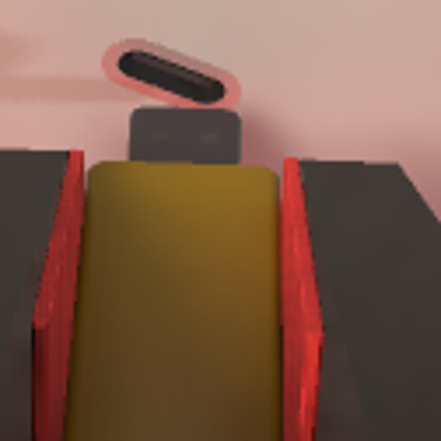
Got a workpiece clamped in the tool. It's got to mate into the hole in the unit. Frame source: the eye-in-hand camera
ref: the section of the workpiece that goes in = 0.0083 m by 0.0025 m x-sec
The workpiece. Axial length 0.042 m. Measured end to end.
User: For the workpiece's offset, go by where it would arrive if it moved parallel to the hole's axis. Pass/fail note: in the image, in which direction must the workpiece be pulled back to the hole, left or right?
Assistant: Left
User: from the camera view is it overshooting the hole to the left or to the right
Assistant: to the right
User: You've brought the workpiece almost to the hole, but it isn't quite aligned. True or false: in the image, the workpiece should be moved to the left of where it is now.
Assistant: True
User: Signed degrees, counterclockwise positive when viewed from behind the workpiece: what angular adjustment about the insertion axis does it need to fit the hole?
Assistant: -25.4
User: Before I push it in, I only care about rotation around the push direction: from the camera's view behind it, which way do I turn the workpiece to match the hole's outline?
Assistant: Clockwise
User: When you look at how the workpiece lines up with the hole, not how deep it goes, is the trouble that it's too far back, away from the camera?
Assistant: Yes
